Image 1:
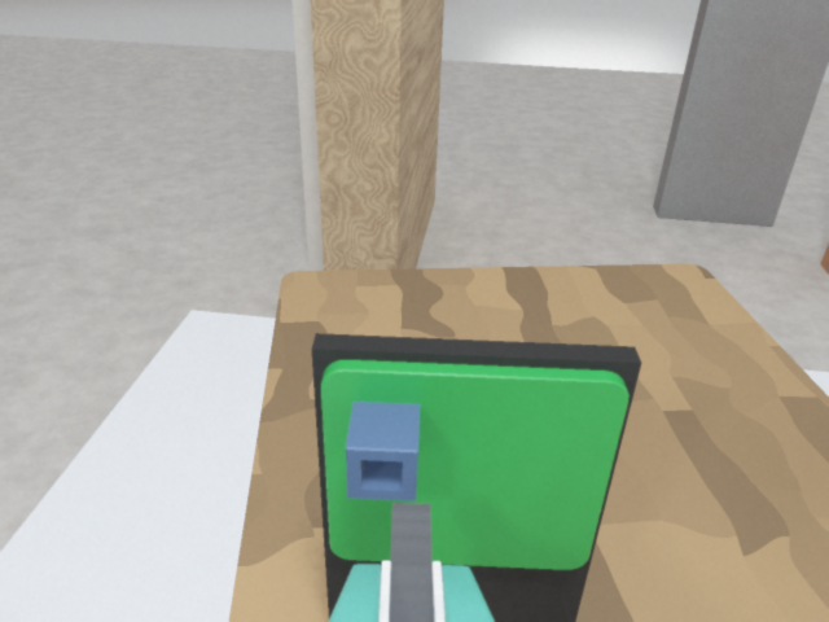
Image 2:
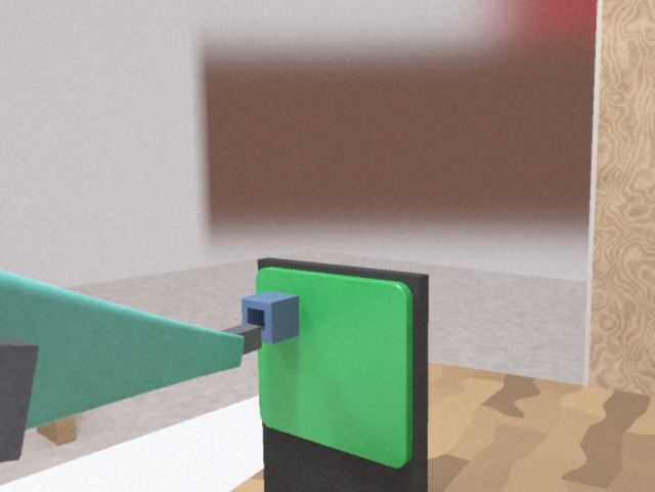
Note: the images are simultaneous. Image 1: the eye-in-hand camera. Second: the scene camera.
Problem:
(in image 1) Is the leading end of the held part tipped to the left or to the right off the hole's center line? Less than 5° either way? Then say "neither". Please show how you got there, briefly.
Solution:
Leading end at (410, 515)
20 mm back along its center line: (410, 598)
If it were straight, that would be at (407, 596)
The difference has a component of 3.9 px to the right
At about 5.2 px/mm, that's 3.9 / 5.2 = 0.8 mm
Its tail end leans asin(0.8 / 20) = 2° that way, so its leading end points to the left
So: neither
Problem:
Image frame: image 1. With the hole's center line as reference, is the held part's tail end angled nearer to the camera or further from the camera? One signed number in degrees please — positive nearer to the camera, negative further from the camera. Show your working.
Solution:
If it were straight, the held part would be seen about 49° from end-on
It's seen about 50° from end-on
Its tail end leans 50 - 49 = 1° further from the camera, so its leading end points nearer to the camera
So: -1
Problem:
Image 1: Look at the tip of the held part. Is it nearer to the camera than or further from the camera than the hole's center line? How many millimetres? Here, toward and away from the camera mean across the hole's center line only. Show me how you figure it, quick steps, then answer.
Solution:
Image 1: leading end at (410, 515), hole at (381, 476)
Image 2: leading end at (253, 335), hole at (255, 320)
Let g be the gap along the axis, d the offset away from image 1's camera, and s the offset to the right in image 1
s ≈ 7.1 mm
In image 1 it looks 7.6 mm out along the axis: 0.72 g + 0.7 d - 0.02 s = 7.6
In image 2 it looks 4.9 mm across the axis (down is positive): 0.93 d + 0.36 s = 4.9
Solving: g = 8.3 mm, d = 2.5 mm
So: 2.5 mm further
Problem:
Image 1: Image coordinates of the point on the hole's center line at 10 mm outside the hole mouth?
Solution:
(378, 510)
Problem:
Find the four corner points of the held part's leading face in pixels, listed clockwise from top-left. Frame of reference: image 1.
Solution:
(392, 501), (430, 502), (428, 527), (391, 527)
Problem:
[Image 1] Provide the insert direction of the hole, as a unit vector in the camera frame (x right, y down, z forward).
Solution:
[0.03, -0.53, 0.85]
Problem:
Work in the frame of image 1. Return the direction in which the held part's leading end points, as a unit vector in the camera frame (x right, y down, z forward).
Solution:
[0.00, -0.54, 0.84]
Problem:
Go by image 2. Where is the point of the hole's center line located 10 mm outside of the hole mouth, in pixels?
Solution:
(237, 326)
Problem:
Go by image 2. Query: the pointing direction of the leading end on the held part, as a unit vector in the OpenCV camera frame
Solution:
[0.59, -0.13, 0.80]
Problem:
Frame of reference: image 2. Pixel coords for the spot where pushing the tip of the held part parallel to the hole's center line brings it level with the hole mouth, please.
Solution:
(269, 330)
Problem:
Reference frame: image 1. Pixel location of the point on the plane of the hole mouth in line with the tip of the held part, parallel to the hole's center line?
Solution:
(412, 486)
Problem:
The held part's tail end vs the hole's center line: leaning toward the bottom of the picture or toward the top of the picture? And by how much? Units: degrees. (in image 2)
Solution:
2° down
